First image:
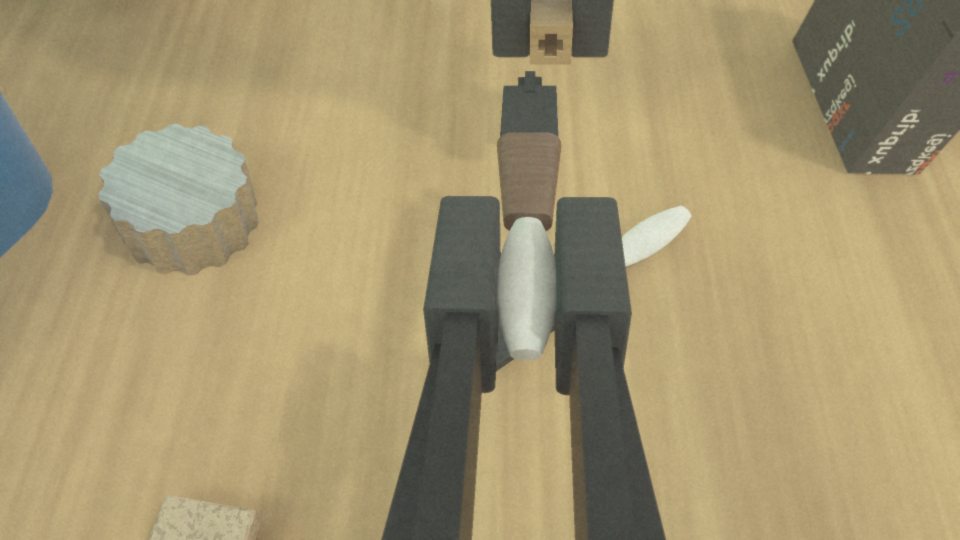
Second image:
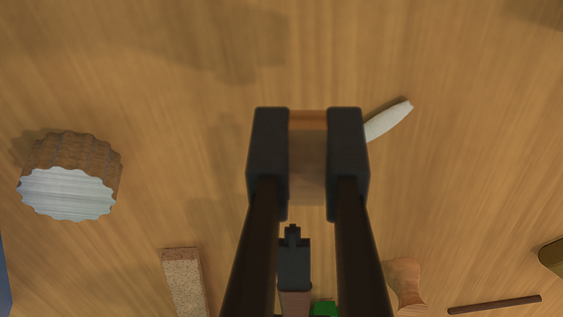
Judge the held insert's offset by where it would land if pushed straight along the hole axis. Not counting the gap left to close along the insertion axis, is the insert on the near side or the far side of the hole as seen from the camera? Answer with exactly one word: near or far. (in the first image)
far
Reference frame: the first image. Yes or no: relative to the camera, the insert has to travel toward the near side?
Yes
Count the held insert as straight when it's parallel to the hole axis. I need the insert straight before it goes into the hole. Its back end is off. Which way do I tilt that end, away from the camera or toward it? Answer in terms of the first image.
Away from the camera.
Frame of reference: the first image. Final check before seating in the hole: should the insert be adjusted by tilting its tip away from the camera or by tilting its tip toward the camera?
It should be adjusted by tilting its tip 2° toward the camera.
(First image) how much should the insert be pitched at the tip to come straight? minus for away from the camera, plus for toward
+2°
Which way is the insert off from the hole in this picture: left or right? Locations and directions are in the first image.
left
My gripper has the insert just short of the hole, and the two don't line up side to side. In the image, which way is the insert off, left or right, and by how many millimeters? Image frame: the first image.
Left, 4.3 mm
